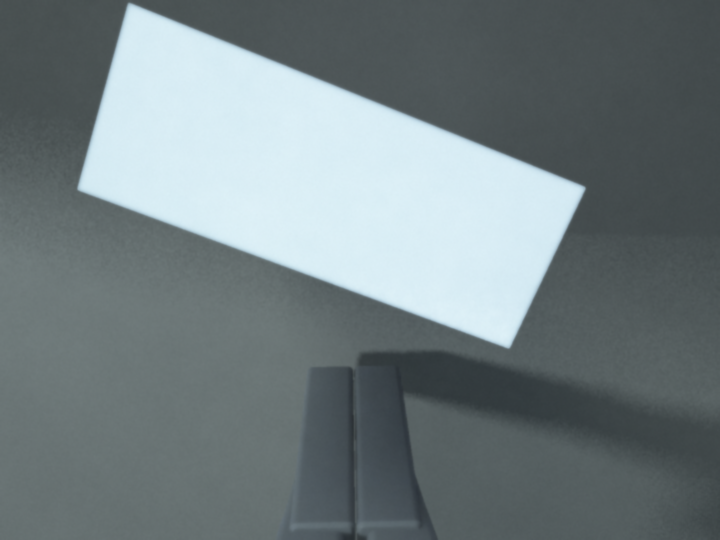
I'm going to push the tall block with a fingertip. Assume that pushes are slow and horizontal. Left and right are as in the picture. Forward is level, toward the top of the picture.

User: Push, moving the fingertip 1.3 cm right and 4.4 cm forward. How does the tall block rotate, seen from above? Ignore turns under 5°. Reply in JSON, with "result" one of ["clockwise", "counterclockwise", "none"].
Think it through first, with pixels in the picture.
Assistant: The push goes from [353, 380] to [426, 148].
In the picture, it goes mostly up.
The center of mass is at [339, 162]. Projected to the push's height, it's at [341, 153].
The push's line passes right of the center of mass.
Pushing up, right of the center of mass, turns it counterclockwise.
Answer: {"result": "counterclockwise"}
